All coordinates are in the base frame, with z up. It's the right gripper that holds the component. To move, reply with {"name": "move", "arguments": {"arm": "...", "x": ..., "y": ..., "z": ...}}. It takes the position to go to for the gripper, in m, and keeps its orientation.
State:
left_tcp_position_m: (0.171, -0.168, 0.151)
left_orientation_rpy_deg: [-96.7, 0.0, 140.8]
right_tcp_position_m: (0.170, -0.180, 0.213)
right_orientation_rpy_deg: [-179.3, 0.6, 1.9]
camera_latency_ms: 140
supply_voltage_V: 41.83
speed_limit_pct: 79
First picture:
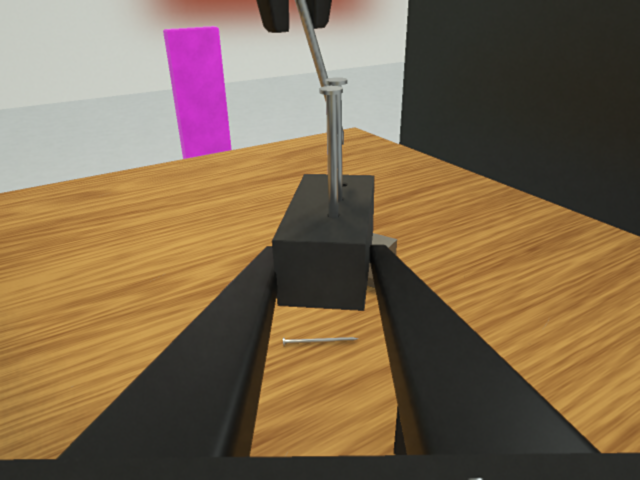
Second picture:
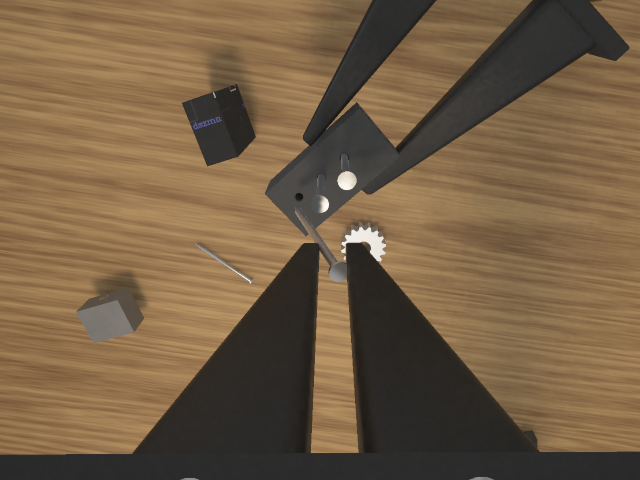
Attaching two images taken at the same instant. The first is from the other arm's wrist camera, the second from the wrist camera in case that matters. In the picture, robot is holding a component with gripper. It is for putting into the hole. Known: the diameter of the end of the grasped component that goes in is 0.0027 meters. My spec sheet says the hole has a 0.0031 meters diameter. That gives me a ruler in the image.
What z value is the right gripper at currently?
0.213
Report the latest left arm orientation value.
[-96.7, 0.0, 140.8]
